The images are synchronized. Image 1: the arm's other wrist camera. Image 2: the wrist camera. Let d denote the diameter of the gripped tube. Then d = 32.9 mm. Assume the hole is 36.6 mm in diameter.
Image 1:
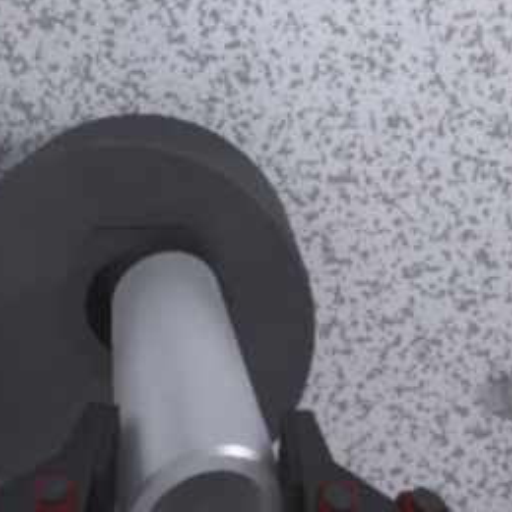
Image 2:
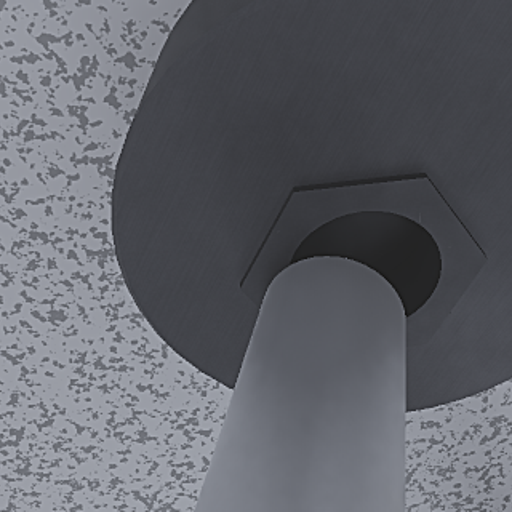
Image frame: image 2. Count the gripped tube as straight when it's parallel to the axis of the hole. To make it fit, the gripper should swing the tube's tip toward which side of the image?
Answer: Left

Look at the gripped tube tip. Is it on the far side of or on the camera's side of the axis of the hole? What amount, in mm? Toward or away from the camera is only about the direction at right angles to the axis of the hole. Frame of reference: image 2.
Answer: Far side, 4.8 mm

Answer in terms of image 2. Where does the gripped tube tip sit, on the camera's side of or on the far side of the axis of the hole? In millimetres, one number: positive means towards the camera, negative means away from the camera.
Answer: -4.8

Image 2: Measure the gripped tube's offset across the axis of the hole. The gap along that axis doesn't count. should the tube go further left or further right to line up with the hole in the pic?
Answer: further right

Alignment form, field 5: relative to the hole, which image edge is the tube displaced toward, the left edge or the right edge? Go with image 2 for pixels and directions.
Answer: Left edge

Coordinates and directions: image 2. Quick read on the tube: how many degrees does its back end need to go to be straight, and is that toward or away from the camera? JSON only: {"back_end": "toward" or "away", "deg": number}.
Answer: {"back_end": "away", "deg": 8}

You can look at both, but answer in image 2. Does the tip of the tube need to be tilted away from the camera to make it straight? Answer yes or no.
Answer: no
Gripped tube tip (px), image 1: (166, 300)
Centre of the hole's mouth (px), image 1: (142, 306)
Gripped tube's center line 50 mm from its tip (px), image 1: (192, 451)
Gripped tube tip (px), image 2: (333, 318)
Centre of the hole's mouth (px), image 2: (365, 274)
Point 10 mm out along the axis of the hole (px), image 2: (372, 308)
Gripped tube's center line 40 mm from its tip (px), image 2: (304, 496)
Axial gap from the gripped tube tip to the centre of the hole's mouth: 6.6 mm
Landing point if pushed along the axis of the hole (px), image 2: (330, 295)
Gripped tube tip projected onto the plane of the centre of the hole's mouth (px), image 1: (168, 289)
